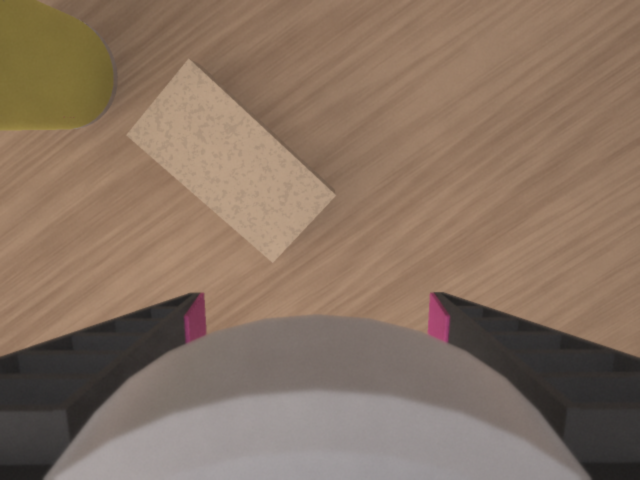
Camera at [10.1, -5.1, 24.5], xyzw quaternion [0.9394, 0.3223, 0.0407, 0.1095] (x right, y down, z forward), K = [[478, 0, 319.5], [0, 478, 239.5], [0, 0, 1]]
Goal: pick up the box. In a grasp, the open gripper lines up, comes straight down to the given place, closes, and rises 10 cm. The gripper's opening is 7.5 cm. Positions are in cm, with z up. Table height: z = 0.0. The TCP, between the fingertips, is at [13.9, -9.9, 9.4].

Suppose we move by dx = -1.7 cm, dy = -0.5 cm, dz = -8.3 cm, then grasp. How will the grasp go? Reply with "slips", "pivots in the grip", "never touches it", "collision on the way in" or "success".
slips

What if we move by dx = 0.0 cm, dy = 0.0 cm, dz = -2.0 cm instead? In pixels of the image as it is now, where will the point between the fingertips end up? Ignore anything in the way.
[317, 292]

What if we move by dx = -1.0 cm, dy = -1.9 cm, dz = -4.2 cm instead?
[271, 295]
